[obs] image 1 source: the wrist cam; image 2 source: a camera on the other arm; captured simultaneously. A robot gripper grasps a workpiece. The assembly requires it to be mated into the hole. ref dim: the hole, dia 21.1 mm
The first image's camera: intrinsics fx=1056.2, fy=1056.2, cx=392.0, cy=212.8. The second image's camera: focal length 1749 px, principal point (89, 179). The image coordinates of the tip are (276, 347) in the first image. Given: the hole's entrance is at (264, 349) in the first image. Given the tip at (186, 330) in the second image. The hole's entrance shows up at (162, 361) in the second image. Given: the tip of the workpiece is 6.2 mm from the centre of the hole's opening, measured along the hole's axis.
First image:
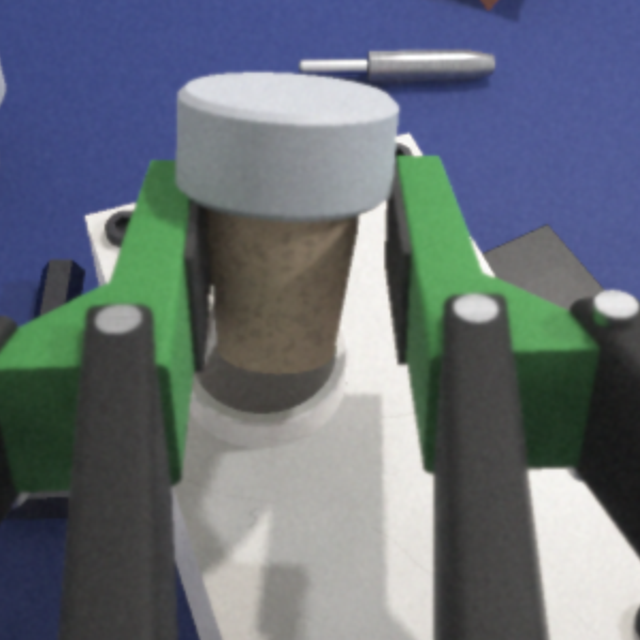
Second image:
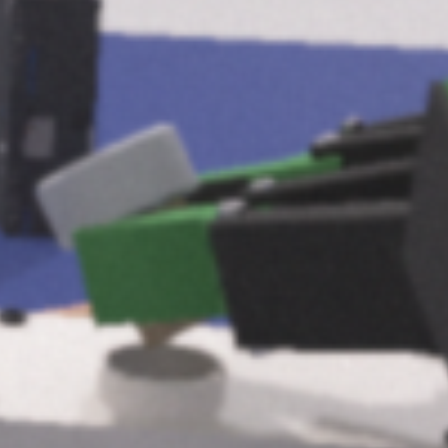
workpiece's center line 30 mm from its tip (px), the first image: (287, 136)
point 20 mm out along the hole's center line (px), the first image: (263, 266)
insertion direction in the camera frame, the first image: [-0.09, 0.64, 0.77]
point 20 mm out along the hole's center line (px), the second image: (168, 257)
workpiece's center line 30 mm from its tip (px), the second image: (116, 184)
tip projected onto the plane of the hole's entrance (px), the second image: (184, 362)
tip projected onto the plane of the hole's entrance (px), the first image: (276, 371)
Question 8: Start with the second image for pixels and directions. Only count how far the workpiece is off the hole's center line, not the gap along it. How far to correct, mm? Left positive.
4.2 mm
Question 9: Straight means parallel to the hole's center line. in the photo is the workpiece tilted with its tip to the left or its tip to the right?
right
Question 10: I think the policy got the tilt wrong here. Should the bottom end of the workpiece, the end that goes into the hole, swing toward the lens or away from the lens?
away
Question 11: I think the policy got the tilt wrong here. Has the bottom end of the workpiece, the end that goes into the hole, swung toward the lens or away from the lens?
toward
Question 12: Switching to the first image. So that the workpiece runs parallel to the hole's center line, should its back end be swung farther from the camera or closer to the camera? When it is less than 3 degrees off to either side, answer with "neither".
closer
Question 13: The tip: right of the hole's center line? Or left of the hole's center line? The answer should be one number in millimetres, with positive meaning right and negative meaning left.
1.7
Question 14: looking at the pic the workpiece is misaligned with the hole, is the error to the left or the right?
to the right
